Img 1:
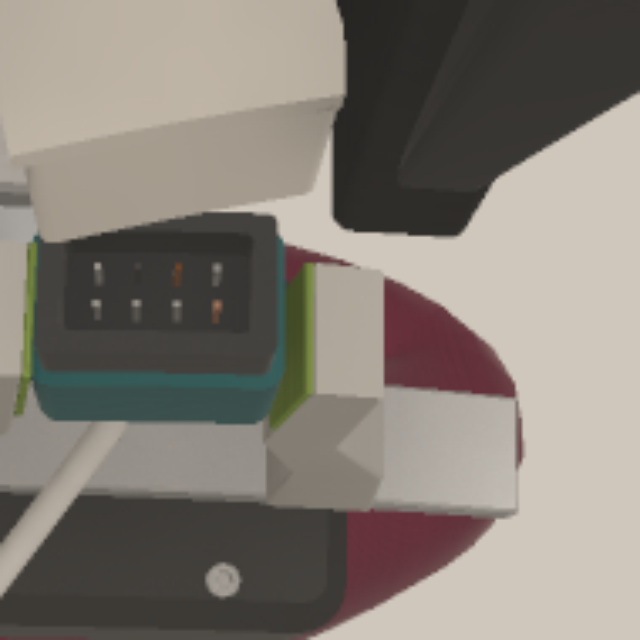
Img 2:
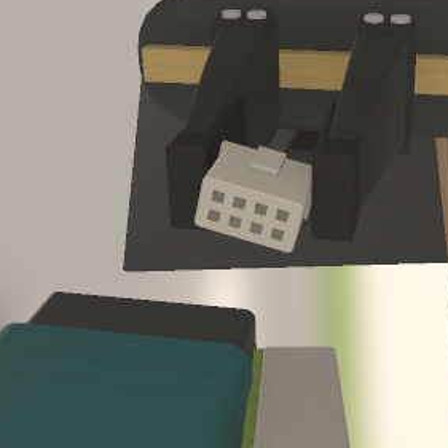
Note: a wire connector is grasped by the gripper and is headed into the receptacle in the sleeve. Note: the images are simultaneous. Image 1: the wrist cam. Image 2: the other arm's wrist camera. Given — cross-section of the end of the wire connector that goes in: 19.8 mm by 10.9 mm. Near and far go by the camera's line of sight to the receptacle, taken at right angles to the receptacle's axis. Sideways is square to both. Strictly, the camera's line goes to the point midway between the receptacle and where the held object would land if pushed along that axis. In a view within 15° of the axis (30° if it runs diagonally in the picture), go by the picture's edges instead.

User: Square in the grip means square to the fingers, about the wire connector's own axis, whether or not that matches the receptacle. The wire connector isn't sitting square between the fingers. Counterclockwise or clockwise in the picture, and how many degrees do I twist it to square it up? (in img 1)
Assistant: Clockwise, 14°
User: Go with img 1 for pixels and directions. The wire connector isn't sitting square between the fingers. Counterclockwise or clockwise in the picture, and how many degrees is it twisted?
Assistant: Counterclockwise, 14°
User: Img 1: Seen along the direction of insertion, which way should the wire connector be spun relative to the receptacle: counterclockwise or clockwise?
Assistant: It should be spun clockwise.
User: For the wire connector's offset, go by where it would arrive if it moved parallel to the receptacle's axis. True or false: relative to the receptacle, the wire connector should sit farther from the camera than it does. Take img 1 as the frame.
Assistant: True
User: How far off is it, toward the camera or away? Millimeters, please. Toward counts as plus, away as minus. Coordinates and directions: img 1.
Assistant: +6.6 mm
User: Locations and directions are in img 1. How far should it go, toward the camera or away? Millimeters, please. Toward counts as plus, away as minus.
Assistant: -6.6 mm
